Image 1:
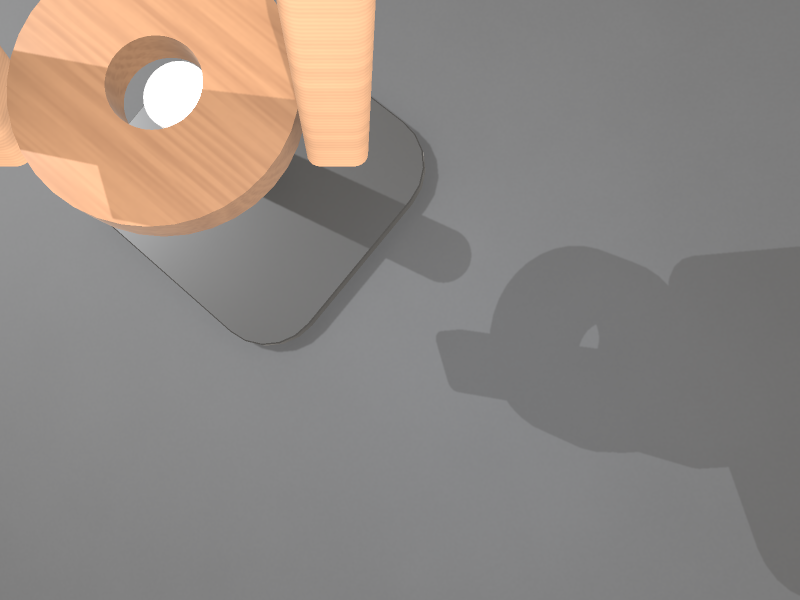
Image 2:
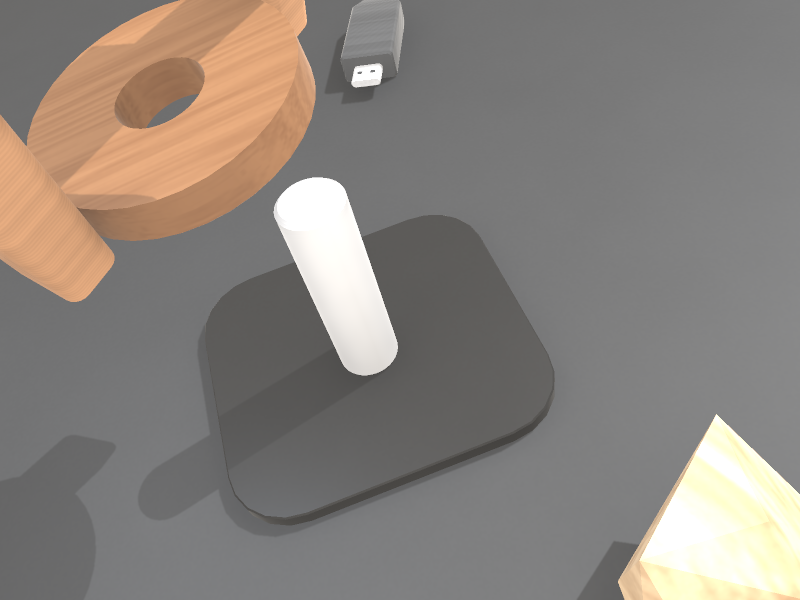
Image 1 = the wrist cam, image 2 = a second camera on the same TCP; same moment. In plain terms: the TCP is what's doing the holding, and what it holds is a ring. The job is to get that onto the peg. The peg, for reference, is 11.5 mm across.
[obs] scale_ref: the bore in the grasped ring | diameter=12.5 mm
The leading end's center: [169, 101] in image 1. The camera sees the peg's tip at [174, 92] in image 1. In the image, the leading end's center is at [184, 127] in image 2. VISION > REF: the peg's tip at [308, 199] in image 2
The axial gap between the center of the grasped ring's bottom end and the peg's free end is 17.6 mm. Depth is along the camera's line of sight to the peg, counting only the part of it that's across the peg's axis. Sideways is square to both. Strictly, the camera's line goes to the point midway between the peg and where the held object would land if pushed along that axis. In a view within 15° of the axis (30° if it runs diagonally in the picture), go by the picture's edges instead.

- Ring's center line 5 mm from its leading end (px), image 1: [157, 86]
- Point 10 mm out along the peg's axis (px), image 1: [144, 66]
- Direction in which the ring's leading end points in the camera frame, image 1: [0.00, 0.11, 0.99]
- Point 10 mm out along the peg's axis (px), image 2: [287, 148]
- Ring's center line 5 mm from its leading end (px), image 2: [164, 99]
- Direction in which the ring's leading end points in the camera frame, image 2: [0.25, 0.51, 0.82]
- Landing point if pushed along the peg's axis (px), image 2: [233, 220]
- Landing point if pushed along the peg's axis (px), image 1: [219, 143]
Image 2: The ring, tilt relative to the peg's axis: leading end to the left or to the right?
Right
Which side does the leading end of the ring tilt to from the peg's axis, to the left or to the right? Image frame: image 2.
Right
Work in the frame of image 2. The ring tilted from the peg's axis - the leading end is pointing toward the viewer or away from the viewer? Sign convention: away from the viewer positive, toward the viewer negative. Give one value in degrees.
+5
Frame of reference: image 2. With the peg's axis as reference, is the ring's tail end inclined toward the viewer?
Yes
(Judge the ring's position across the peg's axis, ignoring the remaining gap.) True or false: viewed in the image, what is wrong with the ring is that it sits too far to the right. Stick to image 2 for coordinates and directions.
False
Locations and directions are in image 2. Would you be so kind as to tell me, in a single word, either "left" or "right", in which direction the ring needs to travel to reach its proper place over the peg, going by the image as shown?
right
